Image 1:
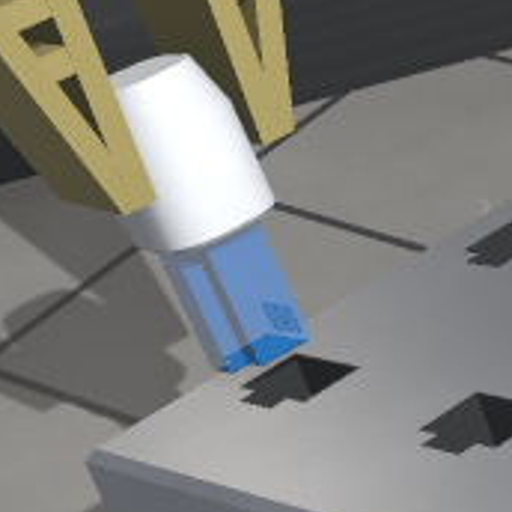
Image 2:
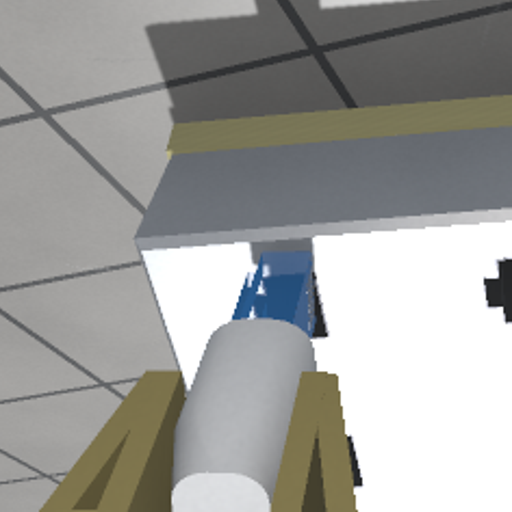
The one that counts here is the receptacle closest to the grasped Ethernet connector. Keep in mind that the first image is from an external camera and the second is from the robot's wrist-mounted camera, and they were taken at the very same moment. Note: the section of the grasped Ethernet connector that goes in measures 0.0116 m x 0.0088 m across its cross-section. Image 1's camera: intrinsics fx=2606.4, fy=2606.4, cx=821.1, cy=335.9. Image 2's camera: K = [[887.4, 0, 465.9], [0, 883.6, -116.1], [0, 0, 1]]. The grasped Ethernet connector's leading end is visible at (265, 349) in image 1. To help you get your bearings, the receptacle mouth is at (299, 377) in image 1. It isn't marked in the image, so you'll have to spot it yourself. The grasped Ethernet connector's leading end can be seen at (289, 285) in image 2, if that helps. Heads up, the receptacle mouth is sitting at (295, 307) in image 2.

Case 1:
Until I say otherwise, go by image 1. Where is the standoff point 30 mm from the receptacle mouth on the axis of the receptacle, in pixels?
(197, 126)
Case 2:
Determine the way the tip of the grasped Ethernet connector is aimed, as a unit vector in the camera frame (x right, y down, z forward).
[0.35, 0.88, 0.32]
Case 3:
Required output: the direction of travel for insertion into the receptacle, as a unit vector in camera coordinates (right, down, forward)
[0.27, 0.87, 0.40]
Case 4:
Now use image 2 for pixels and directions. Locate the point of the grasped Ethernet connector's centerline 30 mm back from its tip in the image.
(231, 493)
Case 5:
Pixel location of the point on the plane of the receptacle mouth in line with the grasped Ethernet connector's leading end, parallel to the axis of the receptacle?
(292, 273)
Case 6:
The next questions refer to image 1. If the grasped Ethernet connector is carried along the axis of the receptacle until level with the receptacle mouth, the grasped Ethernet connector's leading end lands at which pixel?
(272, 366)
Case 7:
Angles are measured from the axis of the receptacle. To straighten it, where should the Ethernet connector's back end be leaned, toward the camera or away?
It should be leaned toward the camera.
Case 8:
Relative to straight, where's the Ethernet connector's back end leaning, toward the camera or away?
It's leaning away from the camera.
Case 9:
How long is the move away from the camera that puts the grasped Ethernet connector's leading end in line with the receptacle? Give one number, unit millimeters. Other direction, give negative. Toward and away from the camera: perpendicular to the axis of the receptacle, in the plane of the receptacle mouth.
-6.2
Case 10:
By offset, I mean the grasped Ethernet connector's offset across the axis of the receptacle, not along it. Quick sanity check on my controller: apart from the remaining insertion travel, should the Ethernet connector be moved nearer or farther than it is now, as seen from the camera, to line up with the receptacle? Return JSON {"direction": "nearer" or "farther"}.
{"direction": "nearer"}
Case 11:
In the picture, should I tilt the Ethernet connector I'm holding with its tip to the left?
Yes
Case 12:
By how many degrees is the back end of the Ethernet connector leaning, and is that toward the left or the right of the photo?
3°, toward the left.
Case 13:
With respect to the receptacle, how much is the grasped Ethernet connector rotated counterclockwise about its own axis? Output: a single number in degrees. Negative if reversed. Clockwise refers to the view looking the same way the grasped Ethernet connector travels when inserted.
-6
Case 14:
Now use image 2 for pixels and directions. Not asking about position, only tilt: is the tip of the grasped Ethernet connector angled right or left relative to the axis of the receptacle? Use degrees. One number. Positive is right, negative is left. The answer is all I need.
2
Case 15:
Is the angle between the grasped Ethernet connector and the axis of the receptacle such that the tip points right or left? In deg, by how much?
right, 2°
